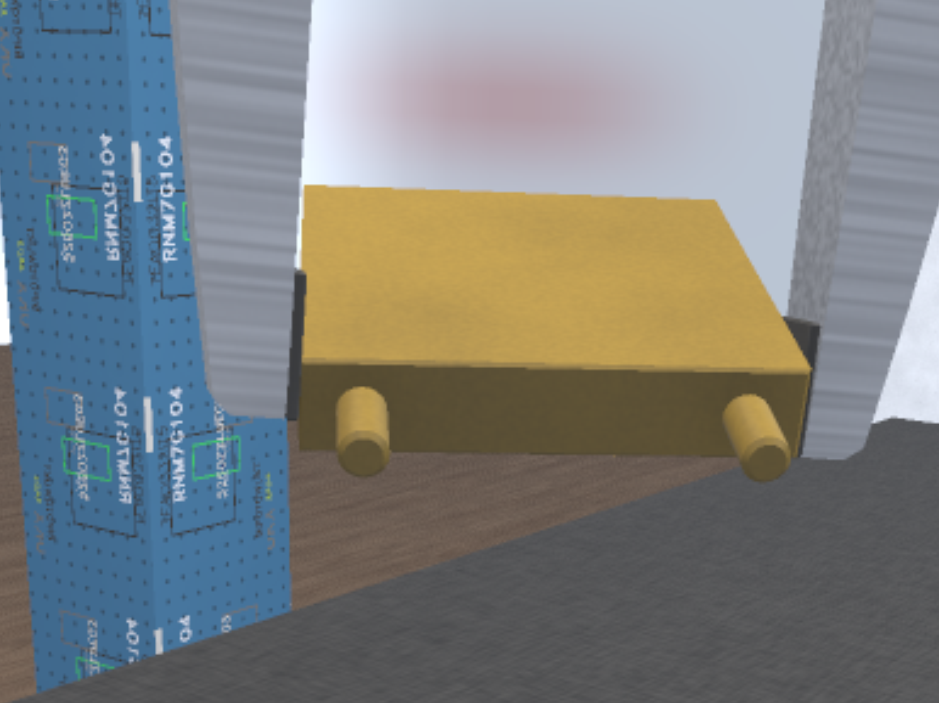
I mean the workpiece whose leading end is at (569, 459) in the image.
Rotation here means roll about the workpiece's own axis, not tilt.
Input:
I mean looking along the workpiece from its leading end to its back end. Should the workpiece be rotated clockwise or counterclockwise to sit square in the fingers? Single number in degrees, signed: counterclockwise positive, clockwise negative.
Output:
-6.6
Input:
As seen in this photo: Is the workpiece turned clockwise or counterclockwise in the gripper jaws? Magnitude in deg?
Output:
Counterclockwise, 6.6°
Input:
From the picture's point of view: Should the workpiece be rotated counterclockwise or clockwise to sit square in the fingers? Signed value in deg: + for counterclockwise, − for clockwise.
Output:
-6.6
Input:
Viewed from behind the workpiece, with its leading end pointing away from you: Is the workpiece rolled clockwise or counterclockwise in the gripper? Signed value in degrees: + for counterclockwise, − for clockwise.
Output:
-6.6
